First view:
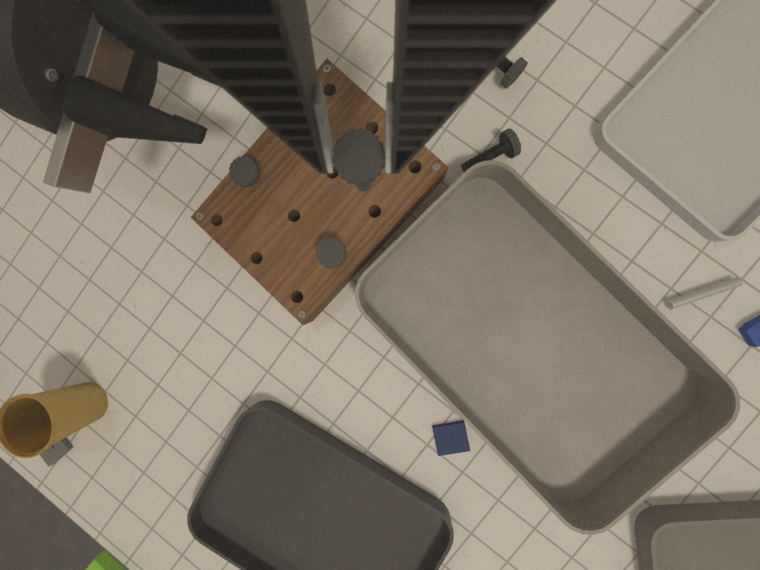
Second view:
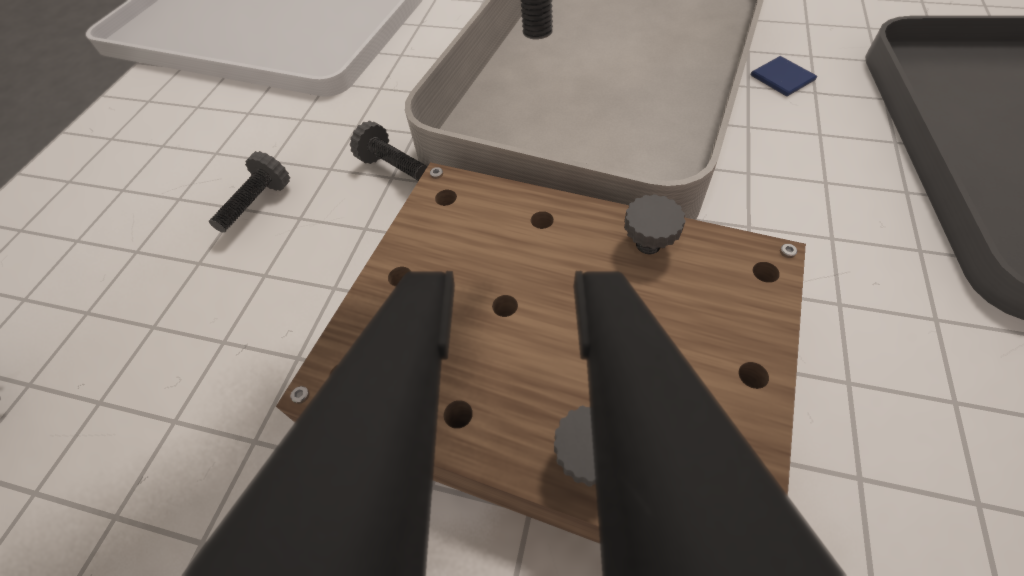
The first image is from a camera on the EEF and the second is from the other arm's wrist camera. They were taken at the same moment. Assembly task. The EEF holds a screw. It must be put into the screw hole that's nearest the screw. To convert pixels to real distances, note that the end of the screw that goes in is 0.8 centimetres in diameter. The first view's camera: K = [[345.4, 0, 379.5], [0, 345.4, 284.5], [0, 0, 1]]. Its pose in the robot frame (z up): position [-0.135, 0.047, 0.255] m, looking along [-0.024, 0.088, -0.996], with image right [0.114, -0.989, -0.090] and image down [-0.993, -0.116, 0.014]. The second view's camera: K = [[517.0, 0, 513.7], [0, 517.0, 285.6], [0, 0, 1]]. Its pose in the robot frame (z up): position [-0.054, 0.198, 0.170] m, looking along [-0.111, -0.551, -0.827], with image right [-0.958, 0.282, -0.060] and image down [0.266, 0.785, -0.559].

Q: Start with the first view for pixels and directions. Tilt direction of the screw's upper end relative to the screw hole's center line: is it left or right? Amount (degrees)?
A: 5.1° right
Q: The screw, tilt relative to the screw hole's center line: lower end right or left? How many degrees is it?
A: 5.1° left
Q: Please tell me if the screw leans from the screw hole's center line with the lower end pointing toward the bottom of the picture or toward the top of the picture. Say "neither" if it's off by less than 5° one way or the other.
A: neither
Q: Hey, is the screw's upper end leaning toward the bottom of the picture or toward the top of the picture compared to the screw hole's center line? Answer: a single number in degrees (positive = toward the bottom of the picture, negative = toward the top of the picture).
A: 1.0
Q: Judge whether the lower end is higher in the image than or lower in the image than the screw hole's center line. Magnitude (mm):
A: 1 mm lower
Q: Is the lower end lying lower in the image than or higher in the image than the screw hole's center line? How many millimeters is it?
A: 1 mm lower
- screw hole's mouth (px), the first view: [374, 211]
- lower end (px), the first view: [363, 183]
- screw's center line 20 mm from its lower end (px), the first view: [361, 170]
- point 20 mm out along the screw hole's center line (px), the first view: [371, 204]
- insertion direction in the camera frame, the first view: [0.09, -0.01, 1.00]
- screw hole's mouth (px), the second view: [542, 219]
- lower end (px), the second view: [537, 32]
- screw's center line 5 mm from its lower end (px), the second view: [536, 12]
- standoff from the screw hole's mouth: 70 mm
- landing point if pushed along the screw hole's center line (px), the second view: [541, 215]
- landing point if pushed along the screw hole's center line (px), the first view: [378, 212]
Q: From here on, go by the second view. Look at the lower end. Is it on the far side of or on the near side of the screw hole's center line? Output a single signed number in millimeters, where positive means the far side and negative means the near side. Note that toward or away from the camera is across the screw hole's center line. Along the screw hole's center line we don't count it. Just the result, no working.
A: 2
